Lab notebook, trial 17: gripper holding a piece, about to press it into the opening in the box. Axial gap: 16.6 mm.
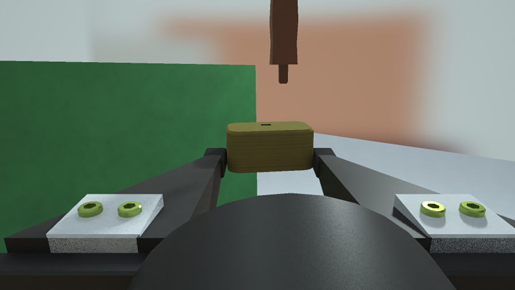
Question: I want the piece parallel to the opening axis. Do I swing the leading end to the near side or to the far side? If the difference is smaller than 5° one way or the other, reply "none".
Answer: none
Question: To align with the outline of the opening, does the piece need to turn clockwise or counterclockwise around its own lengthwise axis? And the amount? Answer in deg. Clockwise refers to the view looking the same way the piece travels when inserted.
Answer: Hard to tell from this view: somewhere between 17° clockwise and 37° counterclockwise. I'd look again from closer, or from another side.
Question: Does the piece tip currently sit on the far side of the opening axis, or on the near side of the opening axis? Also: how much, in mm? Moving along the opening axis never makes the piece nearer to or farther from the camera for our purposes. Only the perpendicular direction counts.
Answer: Unclear from this view: probably between 3.0 mm to the near side and 7.0 mm to the far side. A closer look or another angle would help.
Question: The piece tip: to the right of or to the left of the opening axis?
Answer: right
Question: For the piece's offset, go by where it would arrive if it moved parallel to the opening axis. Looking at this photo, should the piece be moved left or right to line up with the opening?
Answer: It should be moved left.
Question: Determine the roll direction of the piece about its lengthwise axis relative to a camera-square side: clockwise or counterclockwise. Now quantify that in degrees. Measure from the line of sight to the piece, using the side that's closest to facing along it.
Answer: Can't tell exactly from this view: probably between 25° clockwise and 29° counterclockwise. A closer look or another angle would help.
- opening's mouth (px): (266, 124)
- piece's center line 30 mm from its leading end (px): (283, 4)
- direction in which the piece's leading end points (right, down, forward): [0.01, 0.97, 0.23]
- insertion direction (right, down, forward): [0.01, 0.97, 0.23]
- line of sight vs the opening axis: 80°
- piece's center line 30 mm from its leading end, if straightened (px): (283, 4)
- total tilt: 0°
